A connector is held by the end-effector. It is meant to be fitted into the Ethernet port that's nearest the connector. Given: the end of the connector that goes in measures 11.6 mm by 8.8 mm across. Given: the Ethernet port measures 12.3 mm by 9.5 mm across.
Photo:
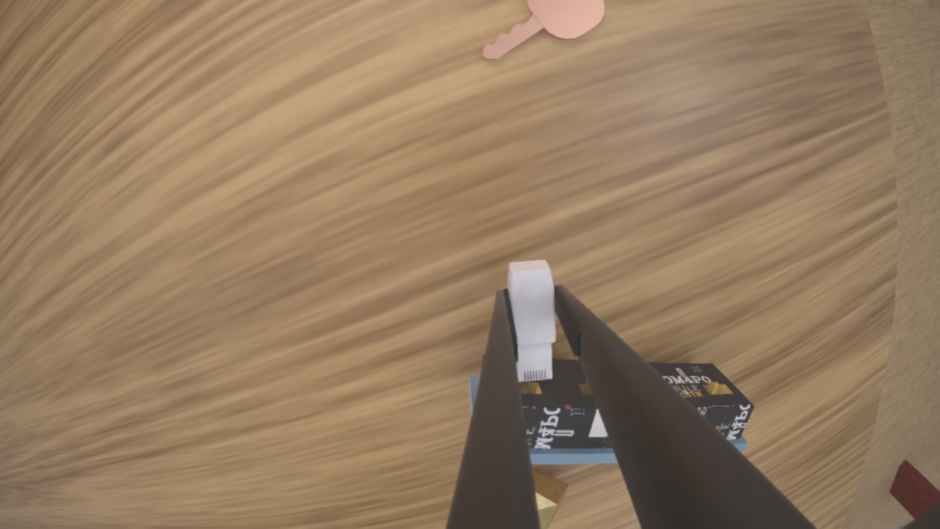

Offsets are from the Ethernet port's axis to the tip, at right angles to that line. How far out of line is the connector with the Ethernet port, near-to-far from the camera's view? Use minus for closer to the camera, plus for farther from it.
+4 mm

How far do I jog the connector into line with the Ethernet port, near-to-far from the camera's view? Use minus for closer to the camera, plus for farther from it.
-4 mm

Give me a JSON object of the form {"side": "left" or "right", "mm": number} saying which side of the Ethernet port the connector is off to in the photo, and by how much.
{"side": "right", "mm": 3}

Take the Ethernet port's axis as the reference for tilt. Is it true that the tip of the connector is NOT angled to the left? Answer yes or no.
yes

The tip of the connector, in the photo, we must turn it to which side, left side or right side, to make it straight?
left
